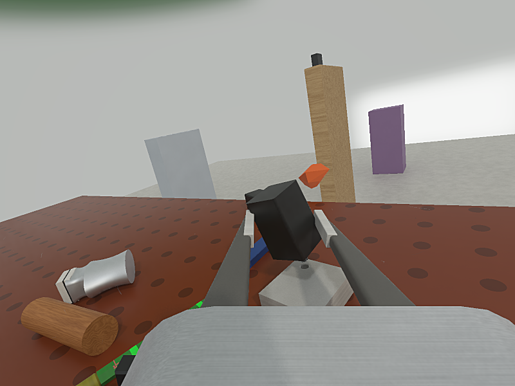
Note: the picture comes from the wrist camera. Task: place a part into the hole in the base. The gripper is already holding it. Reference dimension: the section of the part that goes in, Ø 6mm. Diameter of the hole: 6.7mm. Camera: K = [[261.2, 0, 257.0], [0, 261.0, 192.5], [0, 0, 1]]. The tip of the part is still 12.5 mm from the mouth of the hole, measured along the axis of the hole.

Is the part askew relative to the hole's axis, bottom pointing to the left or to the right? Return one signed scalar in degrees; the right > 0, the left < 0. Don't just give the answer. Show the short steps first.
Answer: Bottom at (304, 260)
50 mm back along its center line: (276, 202)
If it were straight, that would be at (293, 198)
The difference has a component of 18.2 px to the left
At about 1.42 px/mm, that's 18.2 / 1.42 = 12.8 mm
Its top leans asin(12.8 / 50) = 15° that way, so its bottom points to the right
=> 15
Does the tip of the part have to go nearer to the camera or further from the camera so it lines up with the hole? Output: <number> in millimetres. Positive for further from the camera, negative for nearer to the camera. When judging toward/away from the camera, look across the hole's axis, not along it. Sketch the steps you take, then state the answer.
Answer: Bottom at (304, 260), hole at (304, 266)
Gap along the axis ≈ 12.5 mm
Pushed straight in, it lands at (306, 274)
Its miss has a component of 8.4 px nearer to the camera
Scale that way ≈ 0.74 px/mm
Offset = 8.4 / 0.74 = 11.4 mm
=> 11.4
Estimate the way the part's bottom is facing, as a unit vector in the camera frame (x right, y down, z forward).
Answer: [0.44, 0.87, 0.22]
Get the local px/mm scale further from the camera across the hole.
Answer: 0.7
